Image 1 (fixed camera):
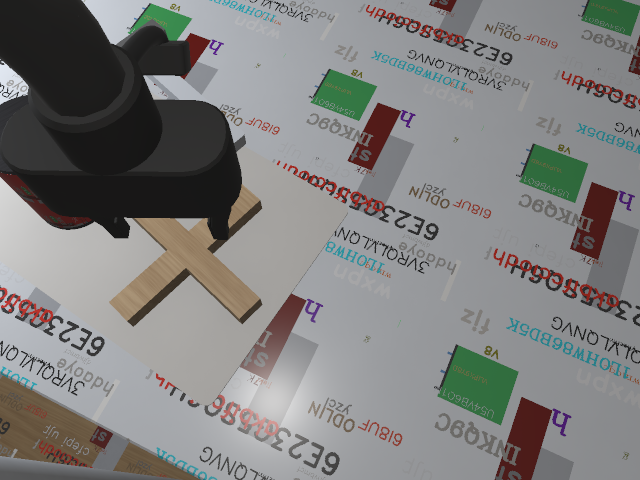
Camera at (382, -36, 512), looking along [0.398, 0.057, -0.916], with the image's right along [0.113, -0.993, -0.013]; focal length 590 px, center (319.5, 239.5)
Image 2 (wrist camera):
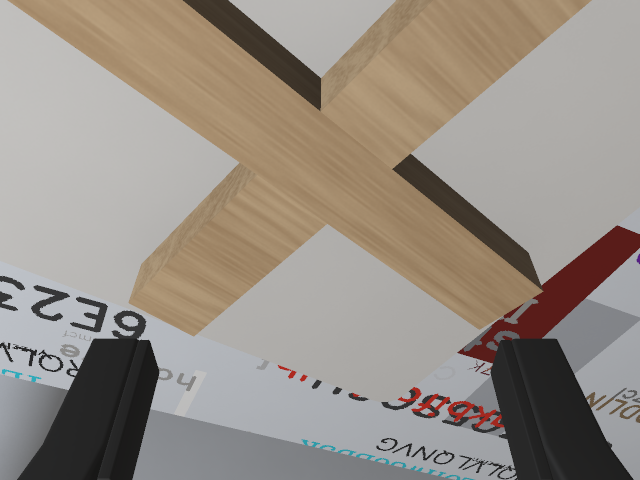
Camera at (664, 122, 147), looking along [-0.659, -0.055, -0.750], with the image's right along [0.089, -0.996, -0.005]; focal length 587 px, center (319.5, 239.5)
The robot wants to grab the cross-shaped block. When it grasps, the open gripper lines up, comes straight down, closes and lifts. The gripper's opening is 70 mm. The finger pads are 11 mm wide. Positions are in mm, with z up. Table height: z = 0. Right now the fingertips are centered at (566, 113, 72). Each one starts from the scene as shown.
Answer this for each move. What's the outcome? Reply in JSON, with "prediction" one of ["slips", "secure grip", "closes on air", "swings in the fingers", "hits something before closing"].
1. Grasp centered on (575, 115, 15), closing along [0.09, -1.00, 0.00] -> {"prediction": "secure grip"}
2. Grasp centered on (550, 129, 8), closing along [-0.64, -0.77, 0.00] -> {"prediction": "secure grip"}
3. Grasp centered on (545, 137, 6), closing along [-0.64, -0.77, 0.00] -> {"prediction": "secure grip"}
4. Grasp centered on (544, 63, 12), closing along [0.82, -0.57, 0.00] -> {"prediction": "secure grip"}
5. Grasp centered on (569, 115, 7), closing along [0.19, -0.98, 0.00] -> {"prediction": "secure grip"}
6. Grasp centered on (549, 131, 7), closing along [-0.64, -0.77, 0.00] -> {"prediction": "secure grip"}
